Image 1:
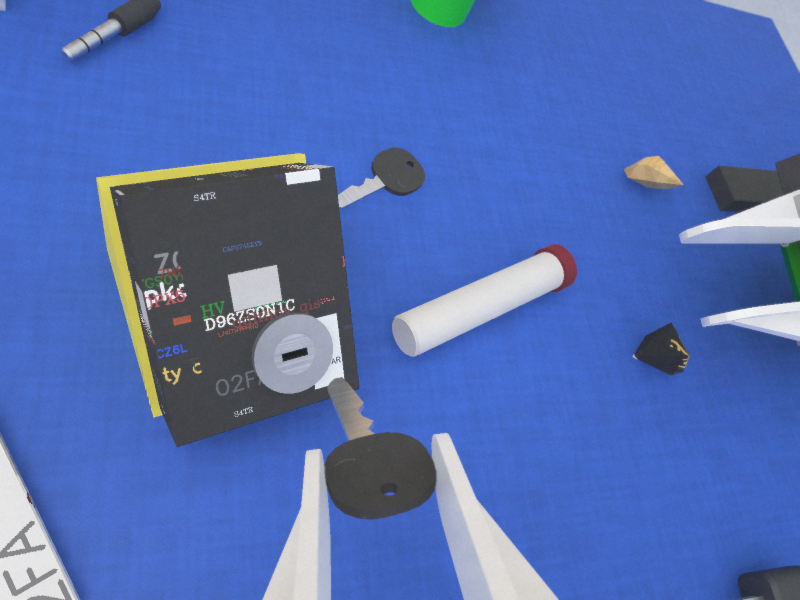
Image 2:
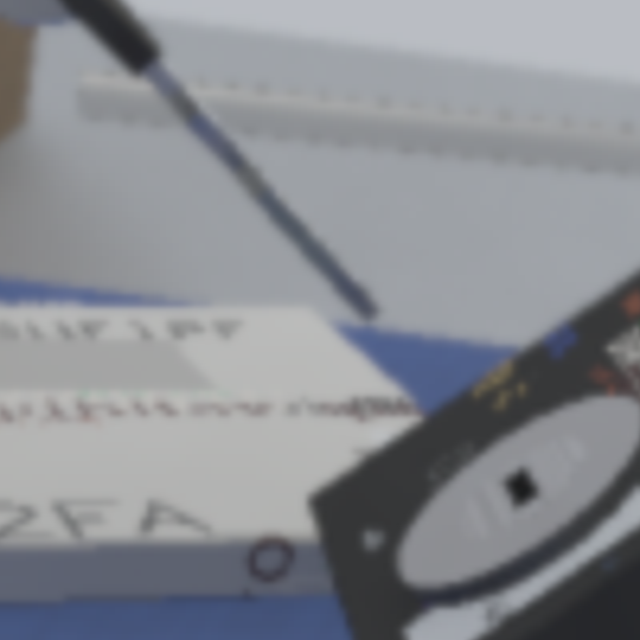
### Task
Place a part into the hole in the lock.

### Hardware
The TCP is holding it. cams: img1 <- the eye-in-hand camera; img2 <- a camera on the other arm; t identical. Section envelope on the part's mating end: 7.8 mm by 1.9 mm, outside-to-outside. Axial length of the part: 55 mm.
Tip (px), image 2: (374, 316)
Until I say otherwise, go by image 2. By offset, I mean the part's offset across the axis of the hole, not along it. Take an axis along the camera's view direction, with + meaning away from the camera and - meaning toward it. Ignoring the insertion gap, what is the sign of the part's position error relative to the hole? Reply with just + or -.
-
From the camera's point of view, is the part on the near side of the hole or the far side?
The near side.
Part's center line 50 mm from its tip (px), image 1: (390, 494)
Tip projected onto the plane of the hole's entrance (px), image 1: (309, 356)
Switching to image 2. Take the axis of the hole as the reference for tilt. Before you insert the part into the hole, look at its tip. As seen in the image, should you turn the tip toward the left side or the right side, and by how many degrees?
The left side, 7 degrees
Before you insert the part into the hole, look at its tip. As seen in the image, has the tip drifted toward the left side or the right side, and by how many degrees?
The right side, 7 degrees
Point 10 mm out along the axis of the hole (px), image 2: (463, 403)
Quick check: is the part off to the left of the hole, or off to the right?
It's off to the left.
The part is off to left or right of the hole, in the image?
Left
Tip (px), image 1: (338, 380)
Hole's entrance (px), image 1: (294, 354)
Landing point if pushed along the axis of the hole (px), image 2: (512, 517)
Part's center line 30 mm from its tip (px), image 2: (149, 63)
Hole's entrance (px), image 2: (521, 488)
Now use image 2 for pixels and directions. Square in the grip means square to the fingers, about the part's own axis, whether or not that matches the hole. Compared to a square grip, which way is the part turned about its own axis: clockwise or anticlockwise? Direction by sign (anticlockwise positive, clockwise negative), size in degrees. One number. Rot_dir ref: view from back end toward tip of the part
-1
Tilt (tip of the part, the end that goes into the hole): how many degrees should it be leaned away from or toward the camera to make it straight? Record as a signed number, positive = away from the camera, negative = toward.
12°
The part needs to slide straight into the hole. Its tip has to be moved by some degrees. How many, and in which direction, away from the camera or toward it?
12 degrees, away from the camera.
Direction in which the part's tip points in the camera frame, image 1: [-0.32, -0.39, 0.86]
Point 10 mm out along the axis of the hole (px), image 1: (306, 364)
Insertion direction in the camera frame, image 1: [-0.50, -0.23, 0.84]
